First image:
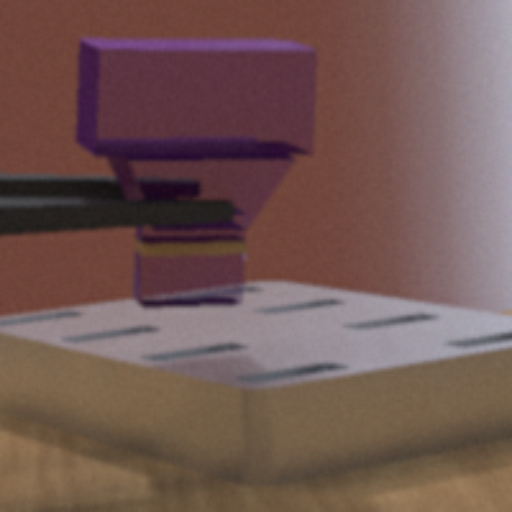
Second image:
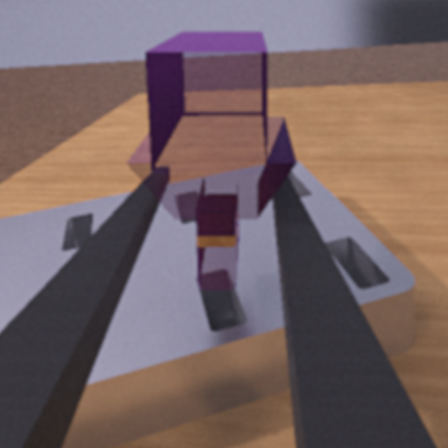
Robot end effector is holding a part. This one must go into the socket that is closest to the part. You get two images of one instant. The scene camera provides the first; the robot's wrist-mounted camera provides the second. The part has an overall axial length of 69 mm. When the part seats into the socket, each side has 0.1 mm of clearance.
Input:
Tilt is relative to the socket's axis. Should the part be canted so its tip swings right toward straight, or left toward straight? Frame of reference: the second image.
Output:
Right
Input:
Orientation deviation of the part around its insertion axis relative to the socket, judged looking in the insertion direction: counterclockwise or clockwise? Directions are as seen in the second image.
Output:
clockwise
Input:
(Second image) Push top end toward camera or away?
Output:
toward
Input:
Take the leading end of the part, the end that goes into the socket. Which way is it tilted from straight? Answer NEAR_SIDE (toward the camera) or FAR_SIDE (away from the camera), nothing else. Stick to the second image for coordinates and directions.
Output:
NEAR_SIDE
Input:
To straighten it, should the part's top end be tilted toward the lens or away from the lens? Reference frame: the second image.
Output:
Toward the lens, 3 degrees.
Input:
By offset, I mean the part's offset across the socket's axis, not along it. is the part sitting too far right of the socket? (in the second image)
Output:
yes
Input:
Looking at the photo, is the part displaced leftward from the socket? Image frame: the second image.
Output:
No
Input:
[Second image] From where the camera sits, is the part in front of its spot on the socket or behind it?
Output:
in front
